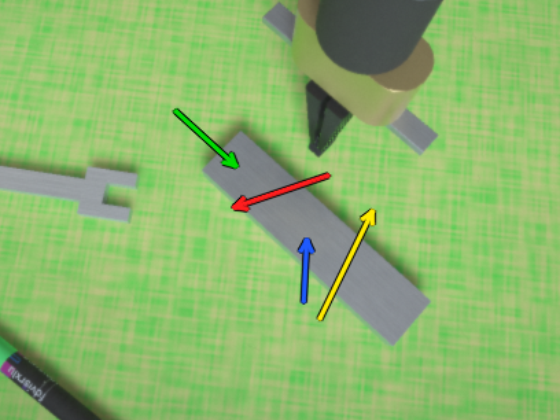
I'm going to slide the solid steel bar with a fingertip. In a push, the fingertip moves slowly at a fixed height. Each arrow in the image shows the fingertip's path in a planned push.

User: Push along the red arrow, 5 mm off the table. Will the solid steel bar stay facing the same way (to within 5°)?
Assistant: No
